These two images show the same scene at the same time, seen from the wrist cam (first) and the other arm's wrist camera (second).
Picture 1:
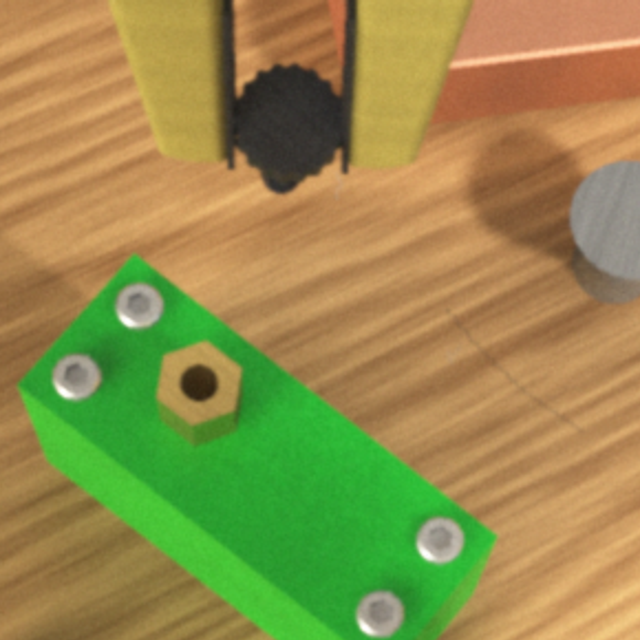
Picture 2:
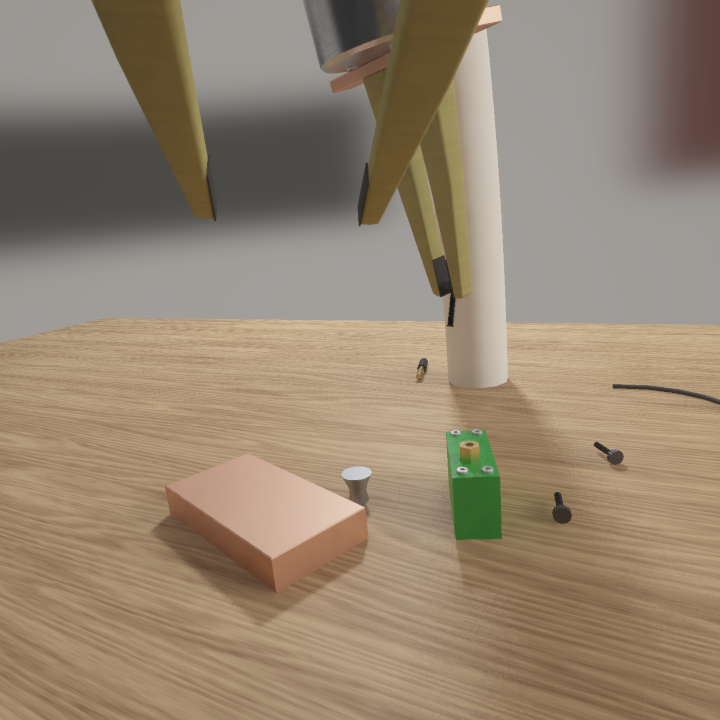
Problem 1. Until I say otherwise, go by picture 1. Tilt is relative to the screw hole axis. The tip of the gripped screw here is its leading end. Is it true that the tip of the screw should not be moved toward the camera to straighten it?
No
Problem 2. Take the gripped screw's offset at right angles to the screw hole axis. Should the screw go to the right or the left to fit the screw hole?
It should go to the left.
